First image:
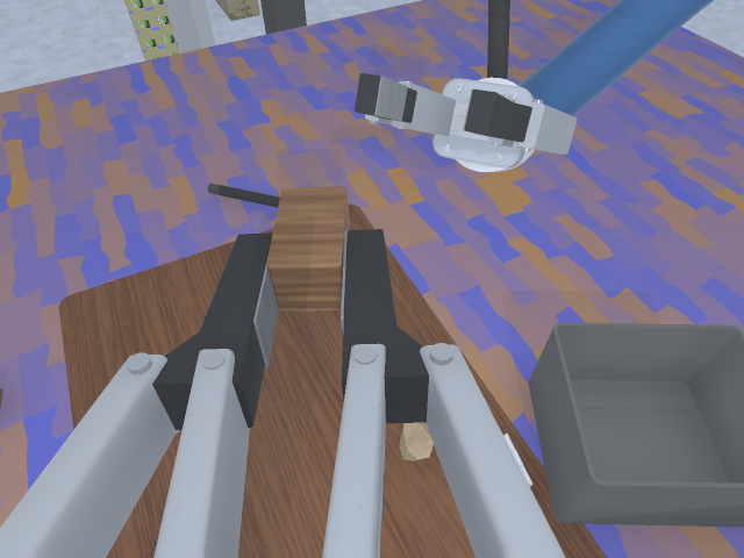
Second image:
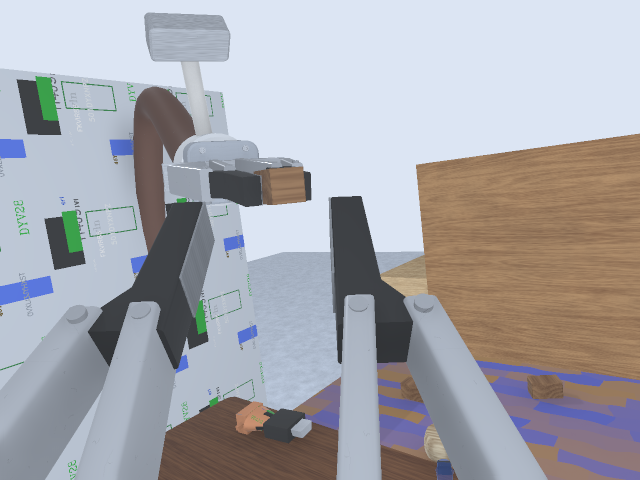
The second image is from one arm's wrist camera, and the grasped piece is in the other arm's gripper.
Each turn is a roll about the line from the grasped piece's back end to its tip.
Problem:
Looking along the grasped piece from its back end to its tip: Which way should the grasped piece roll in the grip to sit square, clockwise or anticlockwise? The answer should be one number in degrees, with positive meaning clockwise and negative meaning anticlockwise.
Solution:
0
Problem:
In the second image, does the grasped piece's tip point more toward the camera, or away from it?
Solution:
Toward
